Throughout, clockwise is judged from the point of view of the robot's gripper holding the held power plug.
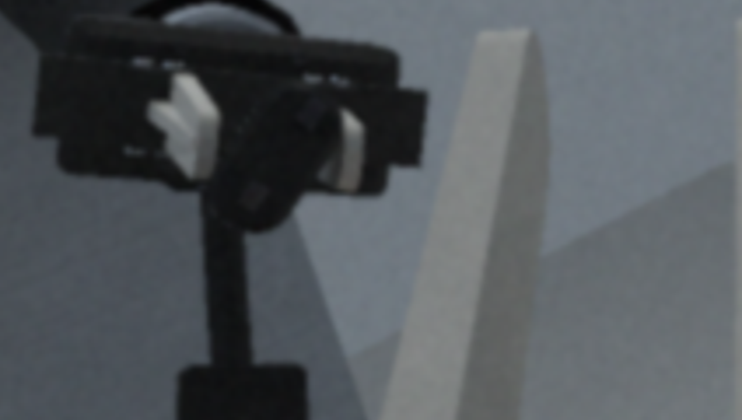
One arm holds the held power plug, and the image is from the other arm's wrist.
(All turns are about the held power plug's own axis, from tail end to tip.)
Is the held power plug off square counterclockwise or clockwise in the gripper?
counterclockwise
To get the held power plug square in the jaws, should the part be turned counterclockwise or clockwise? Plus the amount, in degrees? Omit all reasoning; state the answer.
clockwise, 29.5°
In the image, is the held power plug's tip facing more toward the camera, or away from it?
toward
